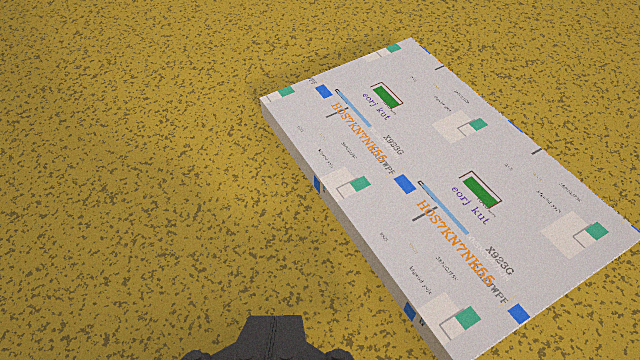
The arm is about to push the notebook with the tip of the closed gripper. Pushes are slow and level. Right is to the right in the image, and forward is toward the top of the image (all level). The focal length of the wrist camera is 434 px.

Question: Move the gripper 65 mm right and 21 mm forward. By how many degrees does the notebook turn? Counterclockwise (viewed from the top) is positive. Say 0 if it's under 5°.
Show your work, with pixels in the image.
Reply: The push goes from (275, 328) to (450, 271).
In the image, it goes mostly right.
The center of mass is at (426, 167).
The push's line passes below the center of mass.
Pushing right, below the center of mass, turns it counterclockwise.
Answer: 17

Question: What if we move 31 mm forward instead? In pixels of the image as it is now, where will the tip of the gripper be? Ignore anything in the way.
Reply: (280, 249)
